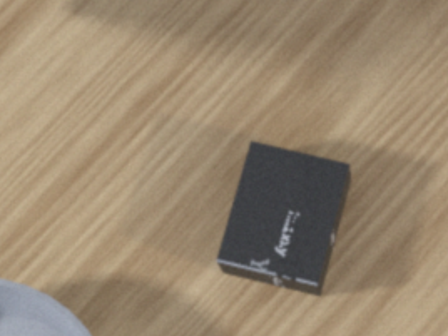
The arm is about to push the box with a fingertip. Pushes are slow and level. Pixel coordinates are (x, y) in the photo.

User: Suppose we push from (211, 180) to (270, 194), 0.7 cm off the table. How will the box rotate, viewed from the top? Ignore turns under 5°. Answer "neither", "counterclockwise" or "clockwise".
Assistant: clockwise
